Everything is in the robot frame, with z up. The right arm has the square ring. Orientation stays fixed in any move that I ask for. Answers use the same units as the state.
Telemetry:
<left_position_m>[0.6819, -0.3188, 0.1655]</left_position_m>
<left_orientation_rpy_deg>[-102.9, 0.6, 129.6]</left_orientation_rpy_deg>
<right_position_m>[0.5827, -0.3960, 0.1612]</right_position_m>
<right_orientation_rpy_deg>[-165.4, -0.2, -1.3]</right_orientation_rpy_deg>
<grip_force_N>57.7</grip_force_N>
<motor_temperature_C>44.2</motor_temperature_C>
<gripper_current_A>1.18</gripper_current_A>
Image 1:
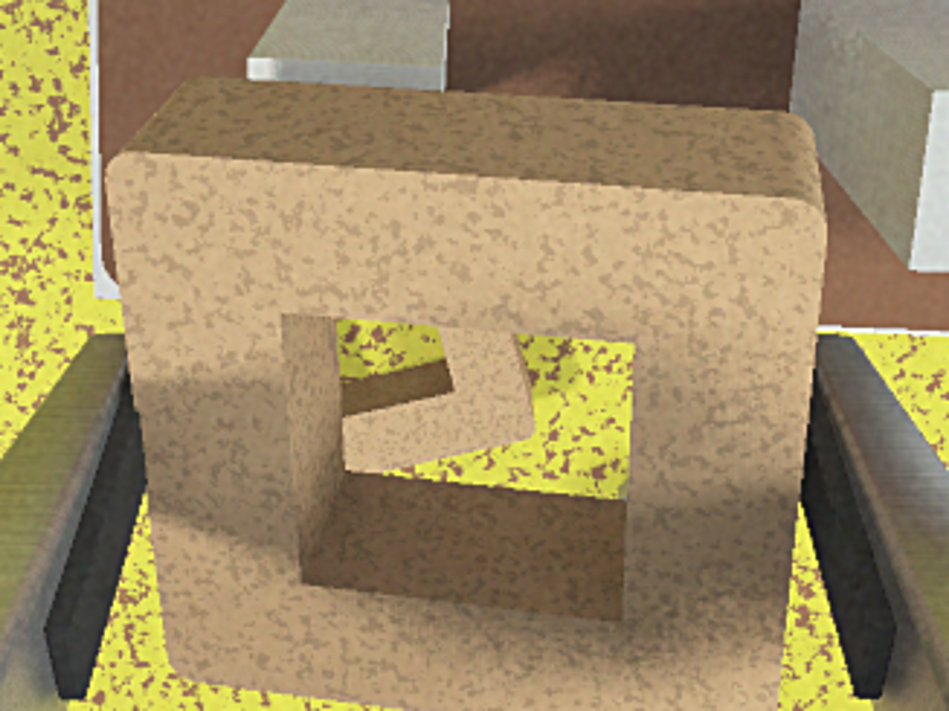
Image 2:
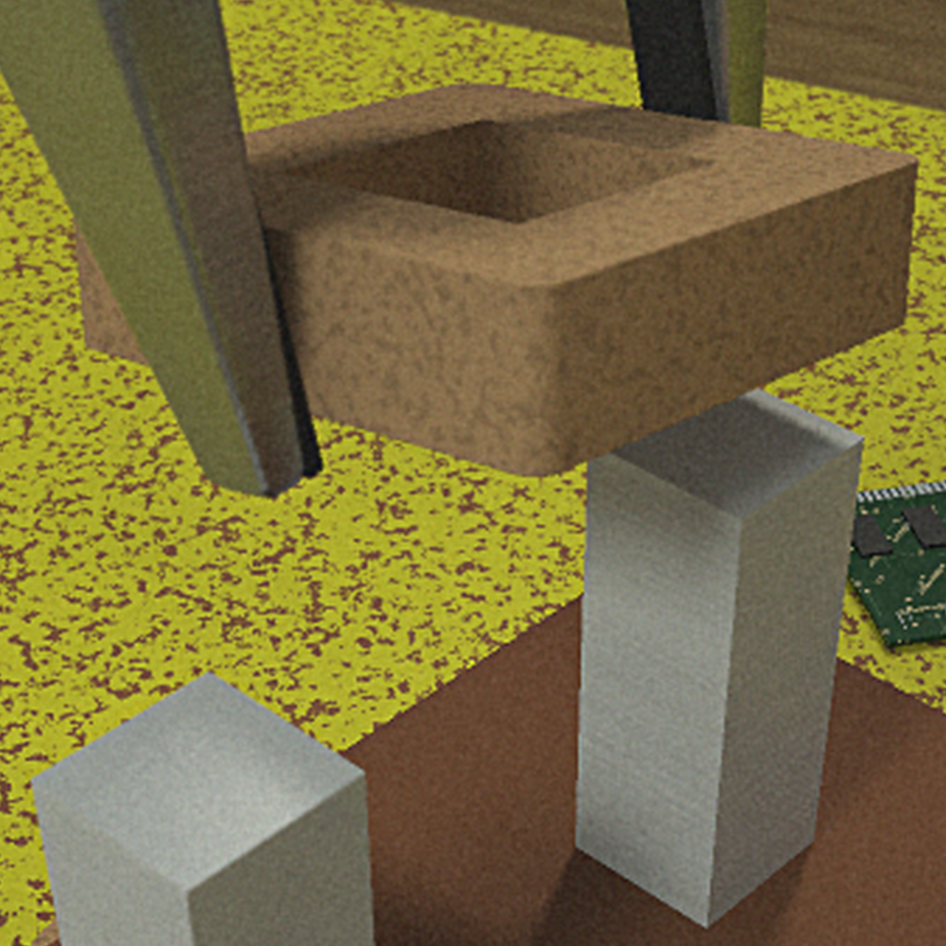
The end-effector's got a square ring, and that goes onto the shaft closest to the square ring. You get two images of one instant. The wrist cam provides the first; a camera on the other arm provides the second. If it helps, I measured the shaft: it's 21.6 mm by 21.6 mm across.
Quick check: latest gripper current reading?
1.18 A
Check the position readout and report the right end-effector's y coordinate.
-0.3960
